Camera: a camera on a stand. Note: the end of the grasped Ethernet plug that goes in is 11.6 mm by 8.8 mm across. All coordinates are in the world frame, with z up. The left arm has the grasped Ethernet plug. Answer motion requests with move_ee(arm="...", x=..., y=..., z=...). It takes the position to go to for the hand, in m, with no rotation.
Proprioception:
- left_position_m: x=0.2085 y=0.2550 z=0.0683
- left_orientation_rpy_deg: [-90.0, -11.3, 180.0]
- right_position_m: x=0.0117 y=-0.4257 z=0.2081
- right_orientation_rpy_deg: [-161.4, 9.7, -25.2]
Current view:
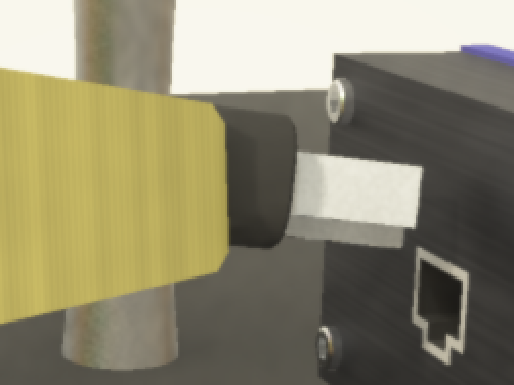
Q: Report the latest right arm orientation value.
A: [-161.4, 9.7, -25.2]

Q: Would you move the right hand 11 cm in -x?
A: move_ee(arm="right", x=-0.0983, y=-0.4257, z=0.2081)
